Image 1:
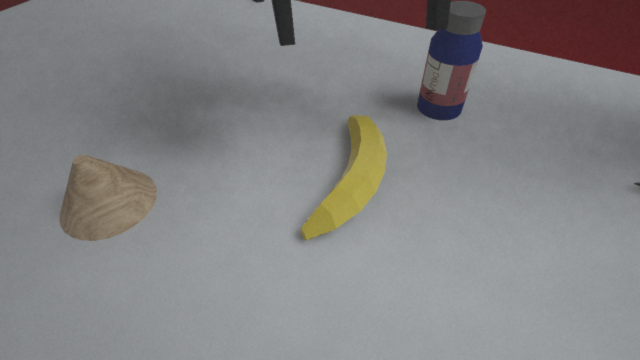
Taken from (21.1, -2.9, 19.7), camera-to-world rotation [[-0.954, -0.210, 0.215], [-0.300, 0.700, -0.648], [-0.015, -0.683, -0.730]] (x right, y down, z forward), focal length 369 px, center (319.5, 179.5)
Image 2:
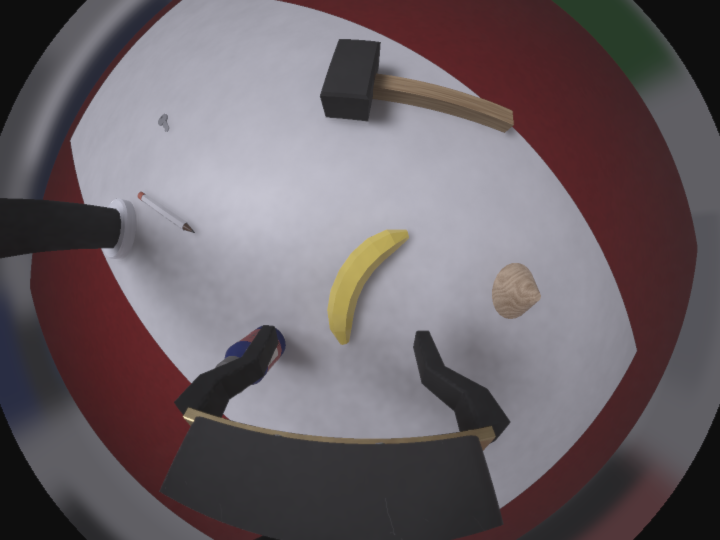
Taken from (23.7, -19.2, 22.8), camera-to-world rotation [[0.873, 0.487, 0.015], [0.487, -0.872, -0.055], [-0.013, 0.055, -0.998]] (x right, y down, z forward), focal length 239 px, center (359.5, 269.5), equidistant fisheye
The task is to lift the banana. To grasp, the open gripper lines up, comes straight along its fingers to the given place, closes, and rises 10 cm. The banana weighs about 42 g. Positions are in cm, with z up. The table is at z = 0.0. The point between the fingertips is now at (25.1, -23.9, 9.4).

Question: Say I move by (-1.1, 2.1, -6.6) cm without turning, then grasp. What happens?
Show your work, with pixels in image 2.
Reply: Open fingertips: (302, 284) and (400, 286)
Their height above the table: 2.9 cm
Way in: clear.
Between the pads: nothing. They close 0.4 cm short of it.
Answer: The fingers miss it, and close on air.

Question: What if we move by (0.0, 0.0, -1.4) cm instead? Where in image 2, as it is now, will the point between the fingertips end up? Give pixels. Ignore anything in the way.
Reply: (345, 332)

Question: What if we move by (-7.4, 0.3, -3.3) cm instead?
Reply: (262, 270)

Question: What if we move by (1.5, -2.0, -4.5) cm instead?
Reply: (353, 348)

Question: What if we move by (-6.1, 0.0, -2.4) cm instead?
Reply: (270, 283)
